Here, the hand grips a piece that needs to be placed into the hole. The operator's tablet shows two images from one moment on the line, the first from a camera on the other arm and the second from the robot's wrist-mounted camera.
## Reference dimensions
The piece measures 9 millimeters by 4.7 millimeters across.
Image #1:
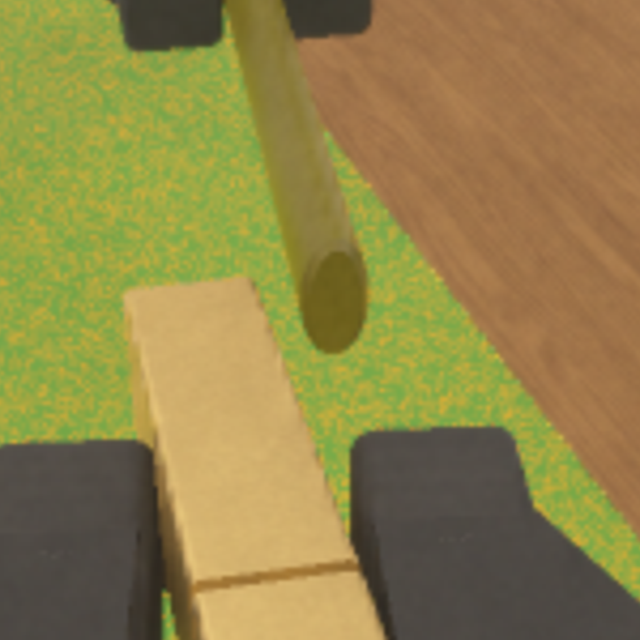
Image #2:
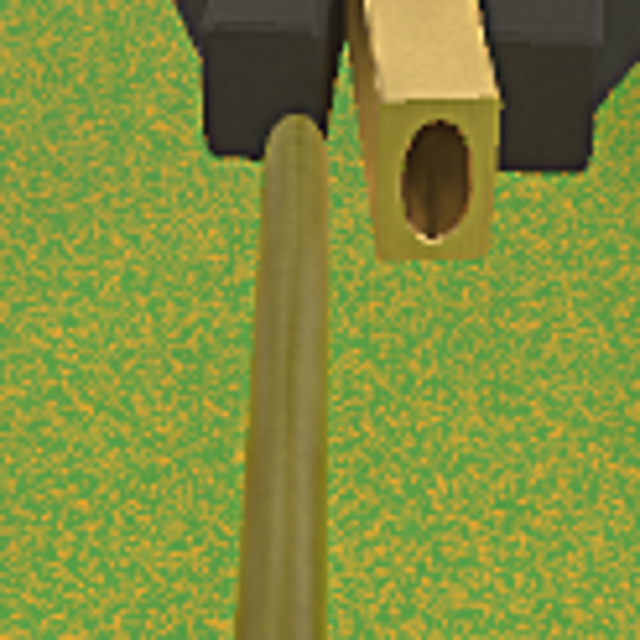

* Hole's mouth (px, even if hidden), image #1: (194, 370)
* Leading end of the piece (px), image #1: (336, 302)
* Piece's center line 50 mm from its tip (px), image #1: (253, 5)
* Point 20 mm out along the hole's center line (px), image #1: (155, 232)
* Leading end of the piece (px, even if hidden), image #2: (297, 172)
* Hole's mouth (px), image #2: (436, 182)
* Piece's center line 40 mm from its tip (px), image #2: (283, 543)
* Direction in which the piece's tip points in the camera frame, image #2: [0.01, -0.72, 0.69]
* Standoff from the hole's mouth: 2 mm
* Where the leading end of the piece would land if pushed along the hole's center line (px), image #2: (295, 155)
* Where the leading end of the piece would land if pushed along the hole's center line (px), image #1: (343, 319)
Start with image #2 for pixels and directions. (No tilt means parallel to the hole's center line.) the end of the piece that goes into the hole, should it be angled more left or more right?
left
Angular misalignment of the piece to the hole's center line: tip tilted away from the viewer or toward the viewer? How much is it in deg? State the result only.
Away, 4°
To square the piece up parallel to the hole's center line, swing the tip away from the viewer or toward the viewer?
Toward
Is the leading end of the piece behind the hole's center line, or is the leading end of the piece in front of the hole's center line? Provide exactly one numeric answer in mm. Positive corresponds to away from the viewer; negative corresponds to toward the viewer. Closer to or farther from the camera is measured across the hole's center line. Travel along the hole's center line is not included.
-4
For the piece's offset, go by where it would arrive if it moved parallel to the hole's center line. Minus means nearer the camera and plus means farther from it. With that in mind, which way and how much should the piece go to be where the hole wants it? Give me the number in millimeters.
+4 mm
